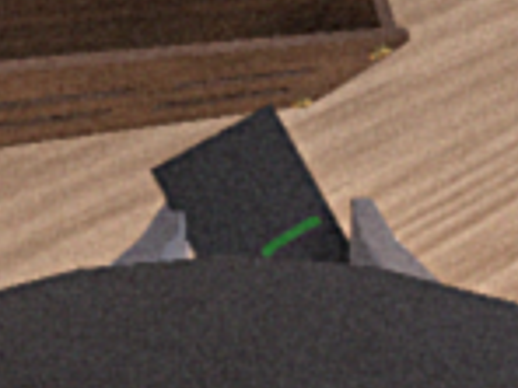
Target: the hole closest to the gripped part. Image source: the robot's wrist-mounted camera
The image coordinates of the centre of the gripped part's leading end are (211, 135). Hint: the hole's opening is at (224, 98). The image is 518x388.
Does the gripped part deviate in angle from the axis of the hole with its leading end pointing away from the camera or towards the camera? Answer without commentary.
towards
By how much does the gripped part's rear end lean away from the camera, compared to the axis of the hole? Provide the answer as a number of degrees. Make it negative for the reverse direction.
8
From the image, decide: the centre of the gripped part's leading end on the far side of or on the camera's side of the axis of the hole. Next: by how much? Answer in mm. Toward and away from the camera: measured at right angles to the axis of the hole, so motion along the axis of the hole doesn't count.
Hard to tell from this view: somewhere between 8.0 mm to the camera's side and 3.0 mm to the far side. A closer look or another angle would help.
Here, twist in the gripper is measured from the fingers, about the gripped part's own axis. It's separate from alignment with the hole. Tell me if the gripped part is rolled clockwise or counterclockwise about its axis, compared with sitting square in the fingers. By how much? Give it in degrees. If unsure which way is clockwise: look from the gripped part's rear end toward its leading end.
16 degrees clockwise
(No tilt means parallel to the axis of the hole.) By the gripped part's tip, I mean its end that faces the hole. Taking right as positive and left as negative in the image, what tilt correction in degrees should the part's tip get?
16°
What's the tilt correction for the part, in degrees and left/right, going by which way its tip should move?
16° right
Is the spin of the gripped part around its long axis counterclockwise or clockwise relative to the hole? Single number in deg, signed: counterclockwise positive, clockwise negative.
14
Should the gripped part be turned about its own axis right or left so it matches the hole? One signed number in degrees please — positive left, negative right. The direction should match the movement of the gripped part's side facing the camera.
-14
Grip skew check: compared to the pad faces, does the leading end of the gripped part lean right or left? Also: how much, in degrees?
30 degrees left
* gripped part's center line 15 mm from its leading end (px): (254, 212)
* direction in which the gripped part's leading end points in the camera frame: [-0.50, -0.85, 0.14]
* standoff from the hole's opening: 5.7 mm
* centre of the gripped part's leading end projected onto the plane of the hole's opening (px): (205, 104)
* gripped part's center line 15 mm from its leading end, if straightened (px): (230, 221)
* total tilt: 18 degrees
